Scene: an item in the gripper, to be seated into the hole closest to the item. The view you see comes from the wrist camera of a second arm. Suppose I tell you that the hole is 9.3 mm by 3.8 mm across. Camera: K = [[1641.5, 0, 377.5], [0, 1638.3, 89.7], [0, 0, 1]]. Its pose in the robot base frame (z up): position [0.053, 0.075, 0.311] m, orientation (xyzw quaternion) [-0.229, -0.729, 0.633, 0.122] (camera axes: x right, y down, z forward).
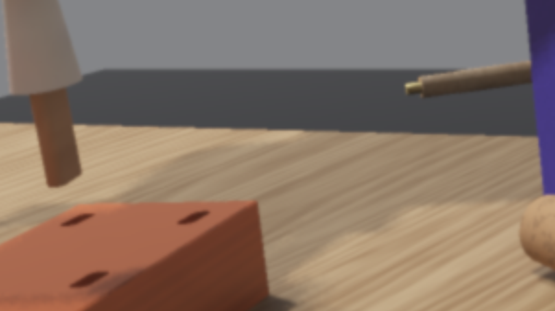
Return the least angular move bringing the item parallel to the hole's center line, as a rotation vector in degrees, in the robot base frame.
[0, -3, 0]

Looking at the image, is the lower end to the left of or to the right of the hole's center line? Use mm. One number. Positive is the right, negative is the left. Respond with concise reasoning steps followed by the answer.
Lower end at [65, 180], hole at [89, 279]
Gap along the axis ≈ 16.7 mm
Pushed straight in, it lands at [79, 278]
Its miss has a component of 9.6 px to the left
Scale that way ≈ 6.23 px/mm
Offset = 9.6 / 6.23 = 1.5 mm
Final answer: -1.5

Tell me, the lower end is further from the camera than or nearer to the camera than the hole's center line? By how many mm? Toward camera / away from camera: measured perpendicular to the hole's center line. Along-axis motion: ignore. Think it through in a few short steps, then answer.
Lower end at [65, 180], hole at [89, 279]
Gap along the axis ≈ 16.7 mm
Pushed straight in, it lands at [79, 278]
Its miss has a component of 2.1 px further from the camera
Scale that way ≈ 1.56 px/mm
Offset = 2.1 / 1.56 = 1.3 mm
Final answer: 1.3 mm further

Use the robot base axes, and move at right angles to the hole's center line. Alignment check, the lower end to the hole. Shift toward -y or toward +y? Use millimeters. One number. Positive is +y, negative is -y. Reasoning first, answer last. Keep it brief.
Move to the right ≈ 1.5 mm, along [-0.96, 0.30, 0.00]
Move further from the camera ≈ -1.3 mm, along [-0.30, -0.96, 0.00]
y: 1.5 × 0.3 + -1.3 × -0.96 = 1.7 mm
Final answer: +1.7

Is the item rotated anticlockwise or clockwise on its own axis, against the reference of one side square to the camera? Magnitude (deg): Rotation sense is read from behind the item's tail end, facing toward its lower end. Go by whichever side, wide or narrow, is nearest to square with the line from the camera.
28° clockwise

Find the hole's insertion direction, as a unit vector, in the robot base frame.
[0.00, 0.00, -1.00]

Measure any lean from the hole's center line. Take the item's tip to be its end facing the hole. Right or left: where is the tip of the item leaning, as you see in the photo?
right

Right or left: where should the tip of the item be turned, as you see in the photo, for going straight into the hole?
left

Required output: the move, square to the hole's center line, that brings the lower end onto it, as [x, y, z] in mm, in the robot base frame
[-1.1, 1.7, 0.0]

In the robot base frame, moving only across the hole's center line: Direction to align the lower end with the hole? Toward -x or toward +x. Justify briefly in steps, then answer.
Move to the right ≈ 1.5 mm, along [-0.96, 0.30, 0.00]
Move further from the camera ≈ -1.3 mm, along [-0.30, -0.96, 0.00]
x: 1.5 × -0.96 + -1.3 × -0.3 = -1.0 mm
Final answer: -x
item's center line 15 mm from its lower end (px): [47, 91]
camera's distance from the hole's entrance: 27.4 cm
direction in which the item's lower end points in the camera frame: [0.15, 0.97, 0.20]
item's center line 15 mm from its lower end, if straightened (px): [51, 90]
